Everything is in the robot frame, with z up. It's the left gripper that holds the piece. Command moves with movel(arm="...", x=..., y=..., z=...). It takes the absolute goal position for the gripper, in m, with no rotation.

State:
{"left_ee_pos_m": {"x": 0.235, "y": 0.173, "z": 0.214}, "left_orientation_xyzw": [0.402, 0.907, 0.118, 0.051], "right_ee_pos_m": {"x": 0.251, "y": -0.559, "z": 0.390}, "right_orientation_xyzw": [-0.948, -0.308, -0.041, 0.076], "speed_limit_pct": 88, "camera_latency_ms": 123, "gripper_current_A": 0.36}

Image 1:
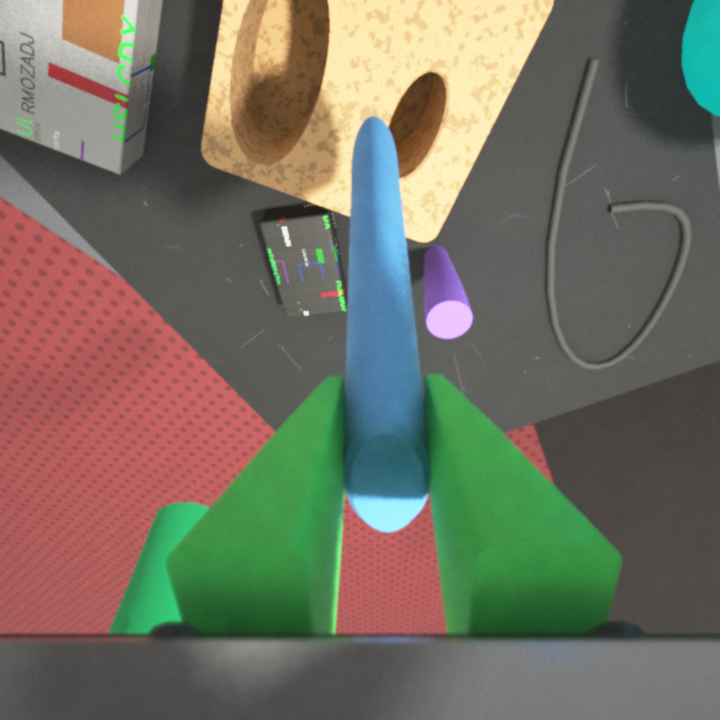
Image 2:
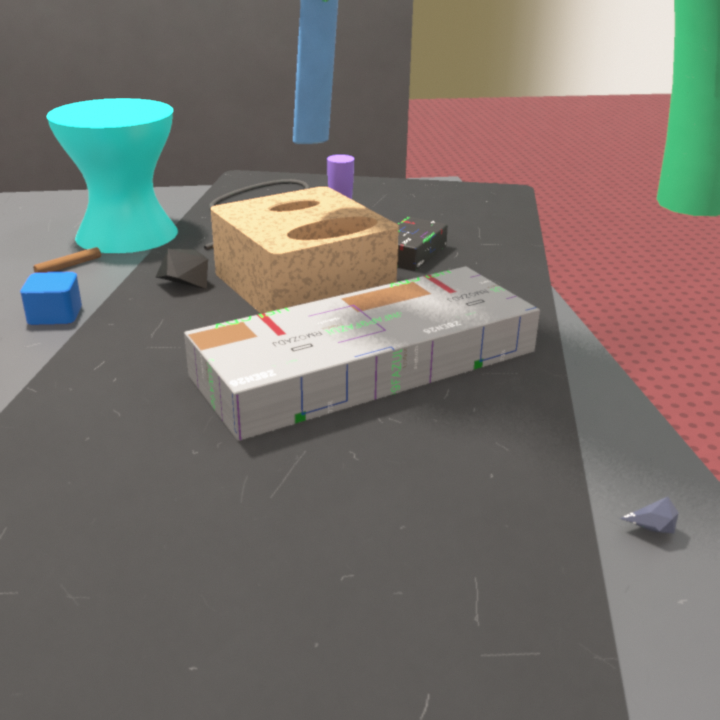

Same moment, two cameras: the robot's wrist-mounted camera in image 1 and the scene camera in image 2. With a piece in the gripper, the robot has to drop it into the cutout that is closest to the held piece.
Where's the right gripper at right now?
{"x": 0.251, "y": -0.559, "z": 0.390}
